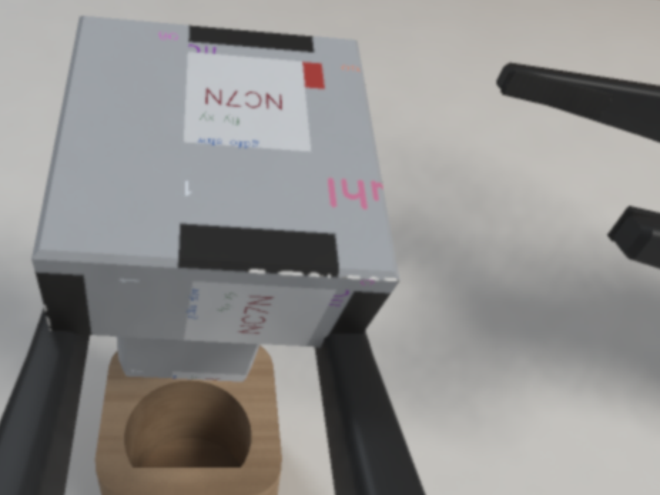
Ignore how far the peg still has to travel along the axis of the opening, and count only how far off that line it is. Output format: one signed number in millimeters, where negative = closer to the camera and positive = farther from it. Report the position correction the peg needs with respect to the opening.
-4.4

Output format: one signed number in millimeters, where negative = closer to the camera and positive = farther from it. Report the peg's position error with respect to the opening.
4.4

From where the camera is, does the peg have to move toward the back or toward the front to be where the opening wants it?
front

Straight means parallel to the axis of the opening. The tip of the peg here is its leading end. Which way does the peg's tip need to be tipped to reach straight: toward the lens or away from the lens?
Toward the lens, by 16°.

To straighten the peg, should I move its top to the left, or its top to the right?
Top to the left

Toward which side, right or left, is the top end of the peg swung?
right

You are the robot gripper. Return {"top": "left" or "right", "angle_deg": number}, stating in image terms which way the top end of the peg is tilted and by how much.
{"top": "right", "angle_deg": 5}
